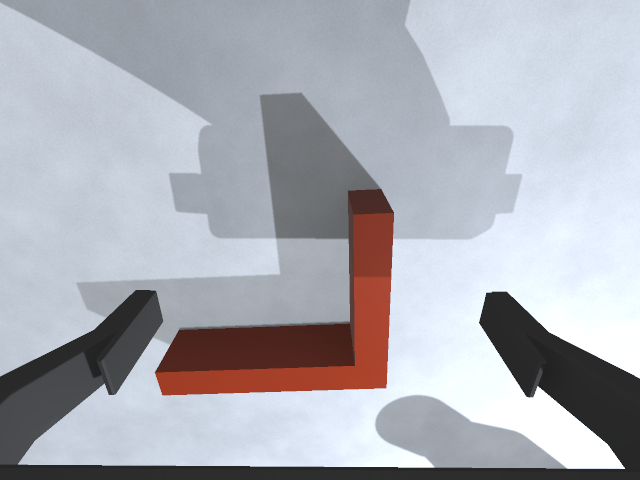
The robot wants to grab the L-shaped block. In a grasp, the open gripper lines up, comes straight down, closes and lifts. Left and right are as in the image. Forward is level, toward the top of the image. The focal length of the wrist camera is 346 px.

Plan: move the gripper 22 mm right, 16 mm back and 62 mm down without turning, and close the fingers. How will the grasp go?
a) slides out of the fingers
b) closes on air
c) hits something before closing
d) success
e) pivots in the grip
d
